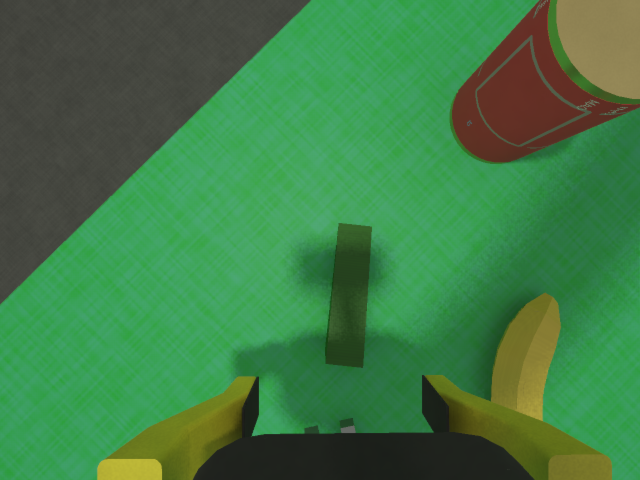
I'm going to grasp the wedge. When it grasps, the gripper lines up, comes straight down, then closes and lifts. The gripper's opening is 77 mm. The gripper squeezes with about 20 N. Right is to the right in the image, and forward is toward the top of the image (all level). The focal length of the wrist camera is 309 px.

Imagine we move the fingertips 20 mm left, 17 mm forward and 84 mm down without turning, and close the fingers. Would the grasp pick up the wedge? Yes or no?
No
